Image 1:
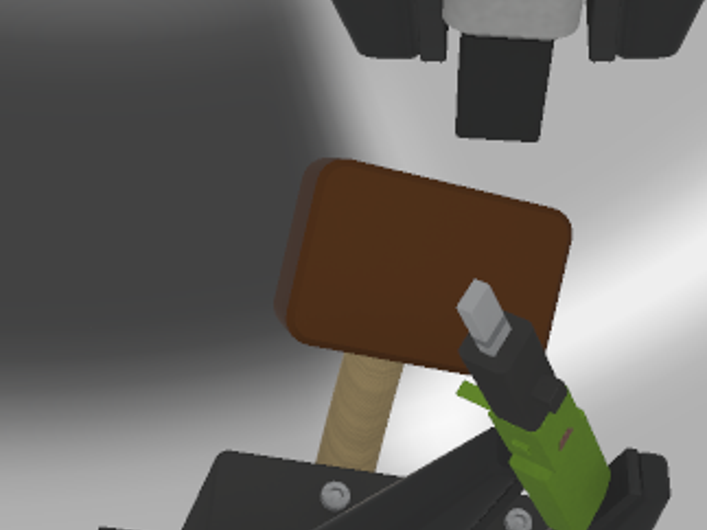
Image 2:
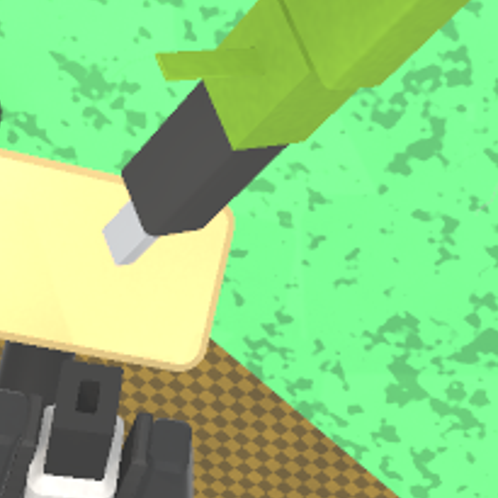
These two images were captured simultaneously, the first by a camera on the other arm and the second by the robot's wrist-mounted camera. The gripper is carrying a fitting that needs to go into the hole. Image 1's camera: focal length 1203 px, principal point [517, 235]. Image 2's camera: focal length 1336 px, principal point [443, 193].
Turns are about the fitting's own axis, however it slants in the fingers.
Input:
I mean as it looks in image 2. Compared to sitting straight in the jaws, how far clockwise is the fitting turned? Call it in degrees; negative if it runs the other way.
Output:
-31

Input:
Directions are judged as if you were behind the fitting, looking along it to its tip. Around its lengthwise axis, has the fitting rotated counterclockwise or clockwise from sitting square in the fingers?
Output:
counterclockwise
